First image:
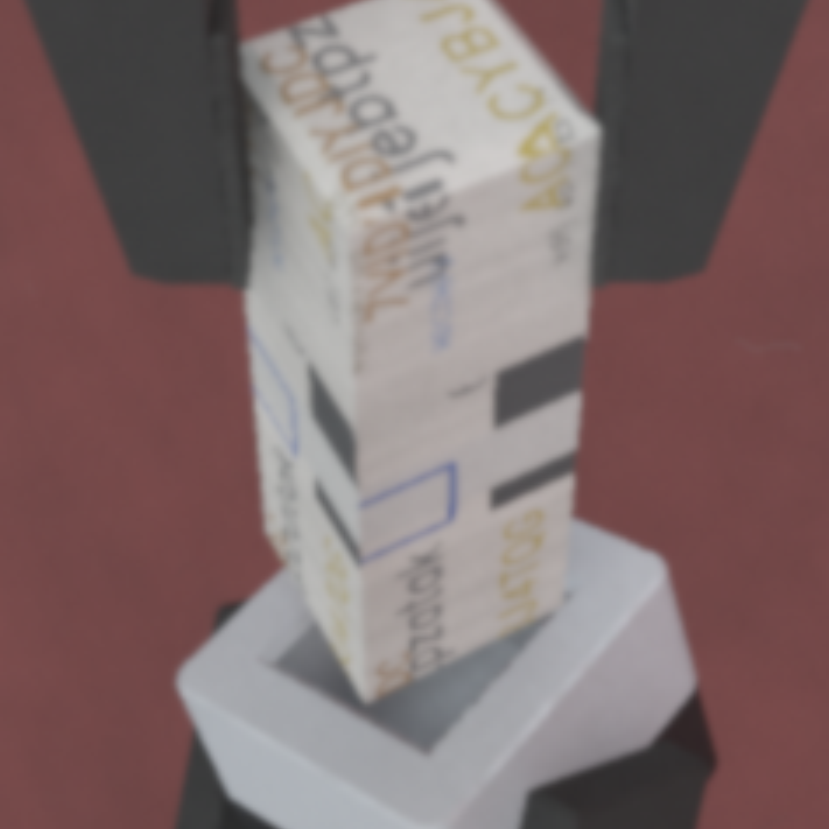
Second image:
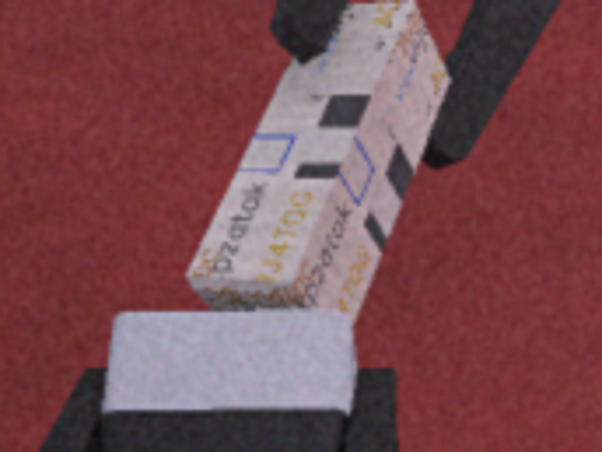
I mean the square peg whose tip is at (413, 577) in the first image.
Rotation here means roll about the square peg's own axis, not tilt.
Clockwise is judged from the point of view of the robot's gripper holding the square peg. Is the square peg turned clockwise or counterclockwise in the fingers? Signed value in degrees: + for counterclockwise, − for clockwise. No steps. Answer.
28
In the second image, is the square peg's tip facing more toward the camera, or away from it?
Toward
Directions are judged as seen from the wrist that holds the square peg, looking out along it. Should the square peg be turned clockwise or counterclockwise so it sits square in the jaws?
Clockwise
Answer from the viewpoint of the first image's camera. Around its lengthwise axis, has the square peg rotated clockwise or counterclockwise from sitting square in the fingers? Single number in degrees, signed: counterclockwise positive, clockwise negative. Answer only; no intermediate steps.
28
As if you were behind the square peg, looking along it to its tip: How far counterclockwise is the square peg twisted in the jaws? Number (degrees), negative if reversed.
28
